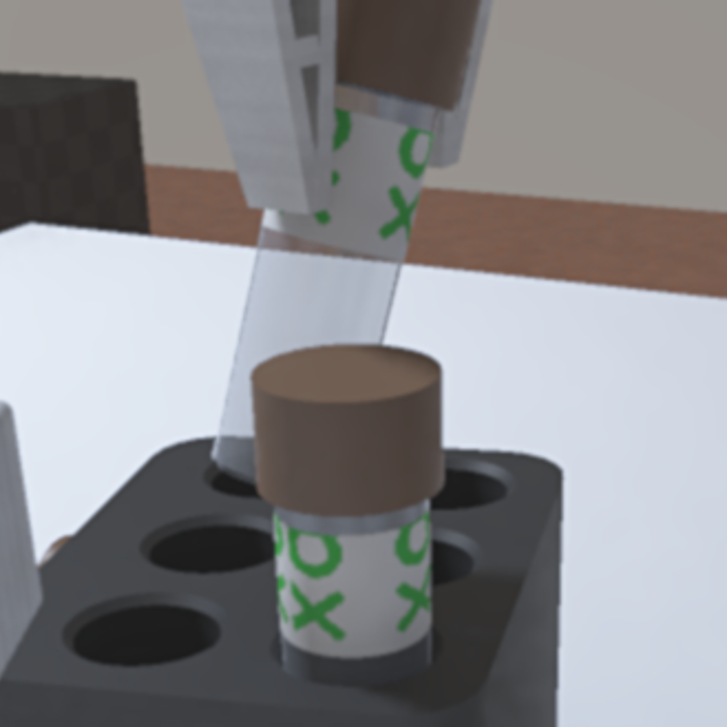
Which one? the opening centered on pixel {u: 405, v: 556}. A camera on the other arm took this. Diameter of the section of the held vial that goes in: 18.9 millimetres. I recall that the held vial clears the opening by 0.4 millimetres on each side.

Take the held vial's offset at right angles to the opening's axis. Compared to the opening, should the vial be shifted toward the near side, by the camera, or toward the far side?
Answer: Toward the far side, 5.1 mm.
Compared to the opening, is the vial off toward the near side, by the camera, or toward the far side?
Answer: Toward the near side, 5.1 mm.
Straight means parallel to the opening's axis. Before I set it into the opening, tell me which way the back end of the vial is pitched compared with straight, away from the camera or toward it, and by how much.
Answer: Away from the camera by 10°
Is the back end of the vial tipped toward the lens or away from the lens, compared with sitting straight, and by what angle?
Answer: Away from the lens, 10°
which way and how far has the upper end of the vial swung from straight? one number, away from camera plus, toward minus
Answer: +10°
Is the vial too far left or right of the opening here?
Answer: left
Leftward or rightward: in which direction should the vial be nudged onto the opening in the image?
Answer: Rightward
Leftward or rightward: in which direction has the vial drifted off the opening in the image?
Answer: Leftward
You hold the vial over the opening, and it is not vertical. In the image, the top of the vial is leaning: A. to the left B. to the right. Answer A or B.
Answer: B
